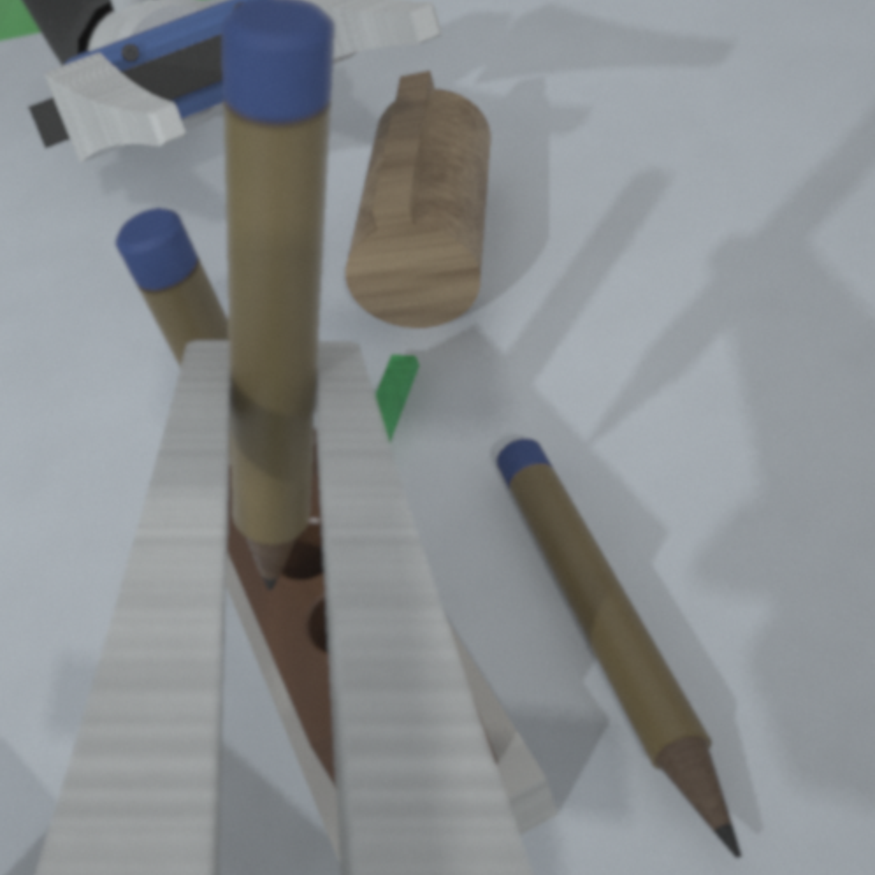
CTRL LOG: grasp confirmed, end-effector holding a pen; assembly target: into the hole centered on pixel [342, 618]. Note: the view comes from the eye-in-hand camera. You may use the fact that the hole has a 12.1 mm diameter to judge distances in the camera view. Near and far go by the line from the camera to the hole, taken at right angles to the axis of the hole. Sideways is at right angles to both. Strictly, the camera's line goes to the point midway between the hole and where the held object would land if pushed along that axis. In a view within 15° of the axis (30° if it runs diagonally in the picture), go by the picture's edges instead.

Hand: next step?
Tilt the pen's rear end 17° left and 8° away from the camera, pivoting on its leading end. Shift the pen 8 mm right and 1 mm away from the camera. Then push it straight in.

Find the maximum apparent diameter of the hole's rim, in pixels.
75 px

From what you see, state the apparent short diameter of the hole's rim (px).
62 px

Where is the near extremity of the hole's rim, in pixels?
(358, 647)

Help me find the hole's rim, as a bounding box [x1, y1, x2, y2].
[307, 586, 379, 652]

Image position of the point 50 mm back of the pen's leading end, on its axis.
(273, 339)

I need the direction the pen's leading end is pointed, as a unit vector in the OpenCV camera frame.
[0.00, 0.77, 0.64]

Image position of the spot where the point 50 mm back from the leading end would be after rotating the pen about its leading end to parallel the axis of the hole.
(140, 352)
